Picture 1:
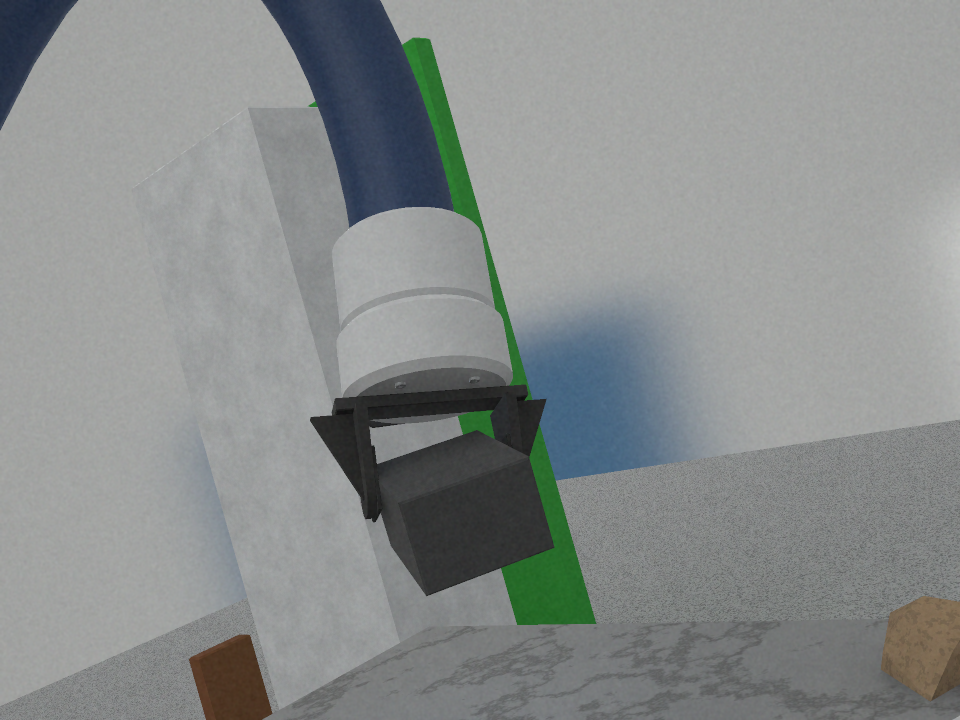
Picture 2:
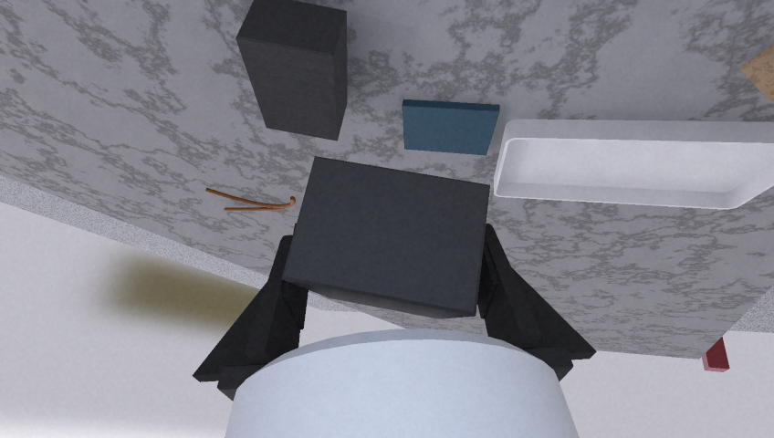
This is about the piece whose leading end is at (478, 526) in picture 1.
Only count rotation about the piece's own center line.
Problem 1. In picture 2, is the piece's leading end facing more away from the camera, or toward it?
Away

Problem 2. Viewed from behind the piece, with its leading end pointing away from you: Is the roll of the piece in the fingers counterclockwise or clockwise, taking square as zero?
Clockwise

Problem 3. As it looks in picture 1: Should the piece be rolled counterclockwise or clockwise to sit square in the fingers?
Clockwise

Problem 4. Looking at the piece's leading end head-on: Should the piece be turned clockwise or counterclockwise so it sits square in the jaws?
Clockwise
